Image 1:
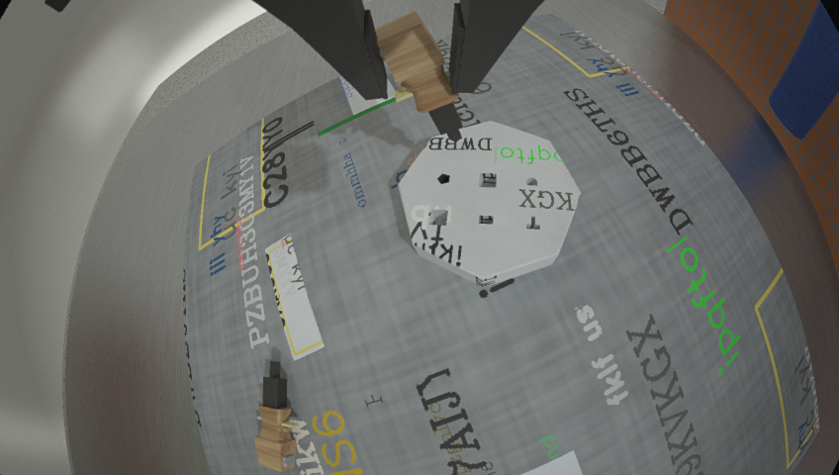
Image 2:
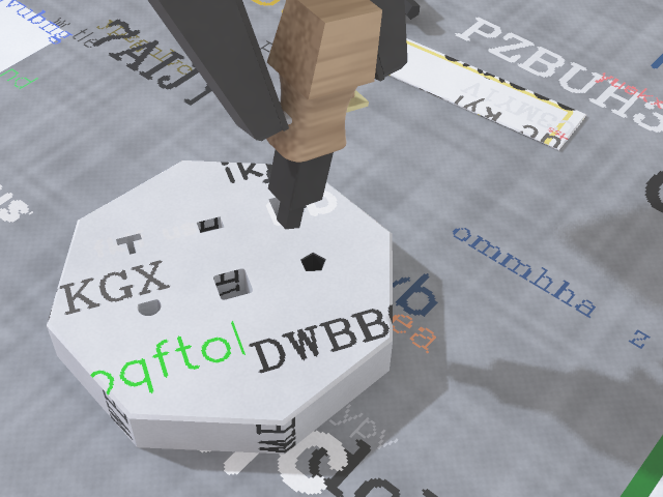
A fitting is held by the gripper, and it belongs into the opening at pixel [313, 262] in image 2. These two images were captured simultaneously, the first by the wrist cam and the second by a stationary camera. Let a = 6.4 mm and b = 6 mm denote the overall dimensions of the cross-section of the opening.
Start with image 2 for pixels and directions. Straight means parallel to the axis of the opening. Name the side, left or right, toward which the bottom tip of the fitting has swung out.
left
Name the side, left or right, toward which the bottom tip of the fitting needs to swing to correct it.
right
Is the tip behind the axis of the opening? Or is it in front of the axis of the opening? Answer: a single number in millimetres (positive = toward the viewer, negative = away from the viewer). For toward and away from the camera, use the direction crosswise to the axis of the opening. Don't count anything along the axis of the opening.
8.2
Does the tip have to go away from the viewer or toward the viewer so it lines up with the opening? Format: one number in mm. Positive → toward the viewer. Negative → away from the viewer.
-8.2
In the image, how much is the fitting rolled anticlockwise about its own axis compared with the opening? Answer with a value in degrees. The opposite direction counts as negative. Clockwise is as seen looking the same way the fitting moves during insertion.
17
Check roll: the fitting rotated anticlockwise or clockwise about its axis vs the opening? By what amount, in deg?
17° anticlockwise
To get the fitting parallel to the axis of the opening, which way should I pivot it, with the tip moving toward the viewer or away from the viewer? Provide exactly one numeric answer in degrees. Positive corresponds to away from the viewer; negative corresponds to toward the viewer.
6
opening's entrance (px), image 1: [443, 178]
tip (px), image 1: [456, 137]
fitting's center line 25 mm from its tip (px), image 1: [436, 98]
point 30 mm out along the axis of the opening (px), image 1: [434, 139]
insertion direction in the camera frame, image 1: [0.21, 0.38, 0.90]
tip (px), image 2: [289, 222]
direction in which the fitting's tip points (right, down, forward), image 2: [-0.19, 0.72, 0.67]
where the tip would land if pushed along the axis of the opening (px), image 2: [290, 286]
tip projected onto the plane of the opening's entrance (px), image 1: [461, 170]
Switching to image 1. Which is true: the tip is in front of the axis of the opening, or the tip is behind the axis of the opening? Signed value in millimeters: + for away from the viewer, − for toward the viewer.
3.6
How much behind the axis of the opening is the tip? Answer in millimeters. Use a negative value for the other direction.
3.6
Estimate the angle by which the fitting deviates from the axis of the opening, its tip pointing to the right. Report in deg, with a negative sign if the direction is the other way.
11
